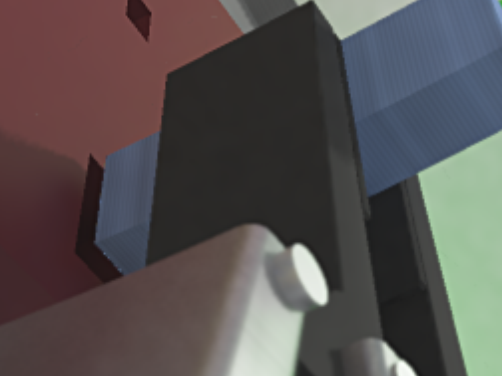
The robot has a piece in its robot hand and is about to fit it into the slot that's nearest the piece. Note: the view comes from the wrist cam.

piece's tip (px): (122,225)
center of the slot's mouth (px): (112,233)
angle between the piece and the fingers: 90 deg
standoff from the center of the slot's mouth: 2.4 mm
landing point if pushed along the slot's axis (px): (106,232)
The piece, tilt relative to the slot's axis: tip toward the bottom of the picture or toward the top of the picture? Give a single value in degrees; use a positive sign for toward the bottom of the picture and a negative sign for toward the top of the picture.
0
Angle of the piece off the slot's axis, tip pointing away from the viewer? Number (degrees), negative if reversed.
0
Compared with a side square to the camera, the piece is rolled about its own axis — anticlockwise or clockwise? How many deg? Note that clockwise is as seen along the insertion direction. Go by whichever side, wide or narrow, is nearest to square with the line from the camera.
anticlockwise, 35 deg
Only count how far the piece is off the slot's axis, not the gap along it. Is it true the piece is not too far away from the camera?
Yes
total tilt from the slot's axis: 0 deg
